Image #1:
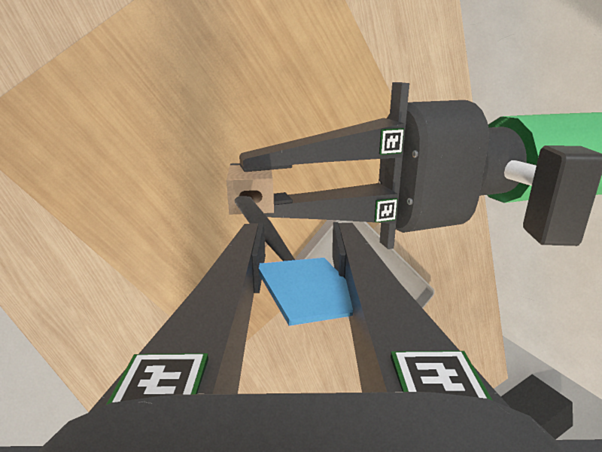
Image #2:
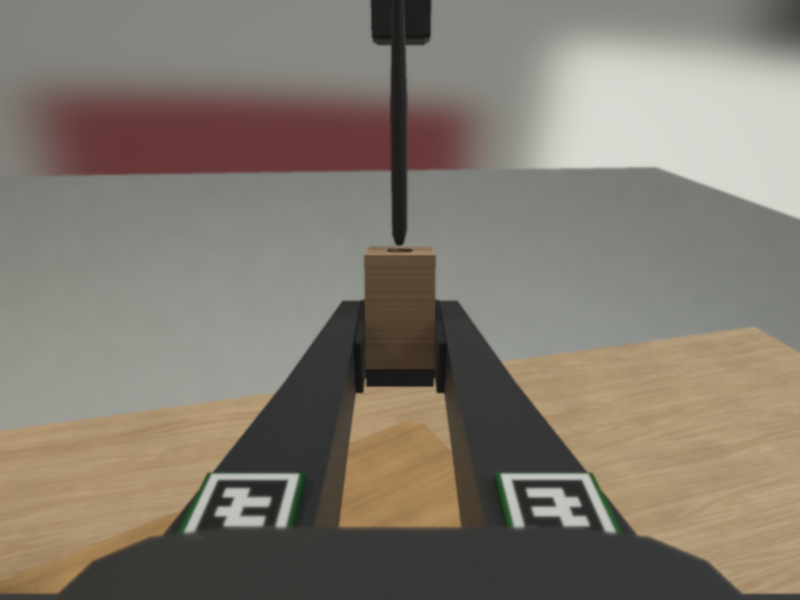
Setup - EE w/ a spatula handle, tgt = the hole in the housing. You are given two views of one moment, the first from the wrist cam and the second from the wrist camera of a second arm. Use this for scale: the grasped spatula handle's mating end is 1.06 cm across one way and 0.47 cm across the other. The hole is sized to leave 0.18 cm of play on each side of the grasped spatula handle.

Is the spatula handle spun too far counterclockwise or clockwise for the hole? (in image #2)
Clockwise
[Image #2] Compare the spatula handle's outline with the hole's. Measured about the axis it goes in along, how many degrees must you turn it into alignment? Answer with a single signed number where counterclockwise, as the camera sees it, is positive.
+6 degrees
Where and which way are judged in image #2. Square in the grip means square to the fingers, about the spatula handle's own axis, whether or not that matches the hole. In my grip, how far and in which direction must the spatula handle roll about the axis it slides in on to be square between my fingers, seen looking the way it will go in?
6° counterclockwise
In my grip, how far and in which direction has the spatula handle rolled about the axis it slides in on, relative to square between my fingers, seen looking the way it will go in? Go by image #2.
6° clockwise
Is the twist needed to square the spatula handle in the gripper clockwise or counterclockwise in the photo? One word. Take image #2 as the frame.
counterclockwise
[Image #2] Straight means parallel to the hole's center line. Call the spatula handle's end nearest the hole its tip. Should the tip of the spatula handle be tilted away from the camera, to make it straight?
No
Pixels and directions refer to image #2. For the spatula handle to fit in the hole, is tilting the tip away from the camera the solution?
No
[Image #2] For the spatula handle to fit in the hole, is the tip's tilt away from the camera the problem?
Yes
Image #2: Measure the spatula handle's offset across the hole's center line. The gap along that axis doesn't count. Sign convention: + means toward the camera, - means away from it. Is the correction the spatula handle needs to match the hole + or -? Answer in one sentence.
The correction is +.
